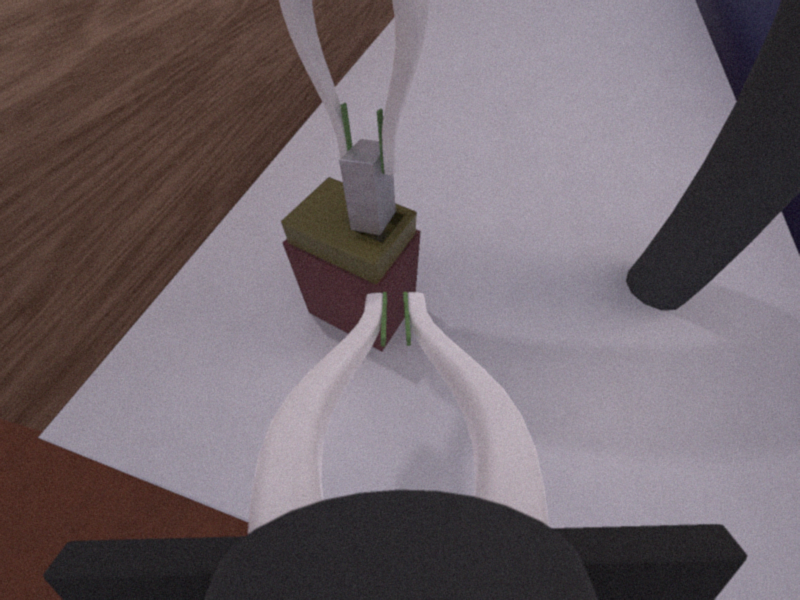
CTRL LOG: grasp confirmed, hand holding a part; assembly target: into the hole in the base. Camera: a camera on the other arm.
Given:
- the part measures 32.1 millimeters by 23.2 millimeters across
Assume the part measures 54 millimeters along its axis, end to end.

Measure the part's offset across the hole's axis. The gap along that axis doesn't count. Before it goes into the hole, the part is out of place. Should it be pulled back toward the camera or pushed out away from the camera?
Pushed out
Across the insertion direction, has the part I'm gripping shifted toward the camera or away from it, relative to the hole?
It has shifted toward the camera.
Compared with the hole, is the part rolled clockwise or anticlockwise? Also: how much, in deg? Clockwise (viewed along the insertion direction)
anticlockwise, 9.8°
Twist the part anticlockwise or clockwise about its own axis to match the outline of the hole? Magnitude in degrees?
clockwise, 9.8°
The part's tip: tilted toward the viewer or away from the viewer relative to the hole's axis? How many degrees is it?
toward, 9.6°
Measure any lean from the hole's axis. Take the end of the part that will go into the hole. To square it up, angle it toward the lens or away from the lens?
Away from the lens
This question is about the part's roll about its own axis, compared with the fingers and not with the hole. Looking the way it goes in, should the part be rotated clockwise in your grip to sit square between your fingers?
Yes
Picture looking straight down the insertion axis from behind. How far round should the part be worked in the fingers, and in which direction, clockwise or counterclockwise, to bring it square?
9.8° clockwise
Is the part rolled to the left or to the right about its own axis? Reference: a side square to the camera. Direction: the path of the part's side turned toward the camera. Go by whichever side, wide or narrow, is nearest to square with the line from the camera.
left
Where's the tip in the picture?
[374, 220]
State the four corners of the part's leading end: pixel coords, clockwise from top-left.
[368, 207], [394, 212], [379, 235], [352, 229]
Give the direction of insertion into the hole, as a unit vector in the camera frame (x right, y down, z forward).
[-0.01, 0.56, 0.83]
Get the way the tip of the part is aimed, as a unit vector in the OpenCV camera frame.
[0.04, 0.69, 0.73]
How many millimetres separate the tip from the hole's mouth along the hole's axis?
5.2 mm
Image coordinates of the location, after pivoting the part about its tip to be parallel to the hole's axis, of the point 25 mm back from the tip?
[372, 194]
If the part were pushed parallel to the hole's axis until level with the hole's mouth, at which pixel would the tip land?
[374, 225]
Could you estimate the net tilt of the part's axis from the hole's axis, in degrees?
9.9°
